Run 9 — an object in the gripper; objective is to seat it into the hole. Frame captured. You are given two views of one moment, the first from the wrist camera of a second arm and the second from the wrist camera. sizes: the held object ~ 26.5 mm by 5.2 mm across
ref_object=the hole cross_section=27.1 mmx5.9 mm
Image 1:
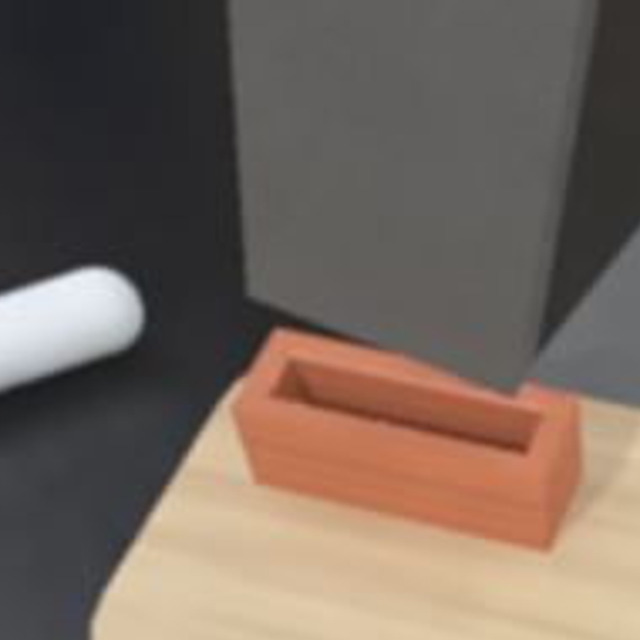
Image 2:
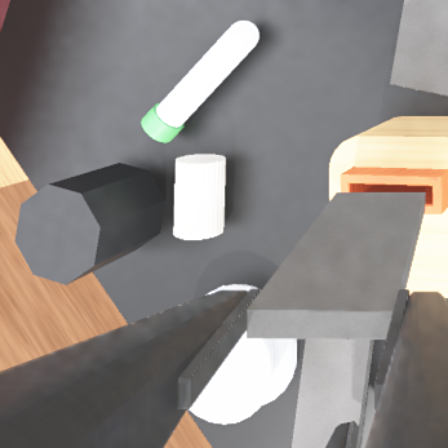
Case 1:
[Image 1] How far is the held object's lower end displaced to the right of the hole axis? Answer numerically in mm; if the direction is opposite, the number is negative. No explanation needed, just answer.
0.1
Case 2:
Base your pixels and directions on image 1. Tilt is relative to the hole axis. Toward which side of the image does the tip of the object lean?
Left
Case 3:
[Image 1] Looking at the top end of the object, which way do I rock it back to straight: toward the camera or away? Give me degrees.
Away from the camera, 6°
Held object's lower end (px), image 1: (392, 331)
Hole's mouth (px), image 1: (404, 401)
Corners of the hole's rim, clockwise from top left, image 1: (290, 353), (544, 409), (524, 452), (266, 393)
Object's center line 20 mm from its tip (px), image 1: (402, 152)
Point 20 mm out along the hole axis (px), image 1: (372, 231)
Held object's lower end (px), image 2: (381, 200)
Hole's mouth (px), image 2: (390, 194)
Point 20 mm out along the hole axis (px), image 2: (368, 211)
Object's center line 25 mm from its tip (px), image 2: (368, 225)
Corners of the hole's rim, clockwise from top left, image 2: (348, 183), (432, 186), (432, 205), (349, 202)
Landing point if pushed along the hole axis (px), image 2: (390, 193)
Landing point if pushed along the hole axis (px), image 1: (405, 400)
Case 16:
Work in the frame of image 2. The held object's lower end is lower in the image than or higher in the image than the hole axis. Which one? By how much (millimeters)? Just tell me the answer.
0.2 mm higher
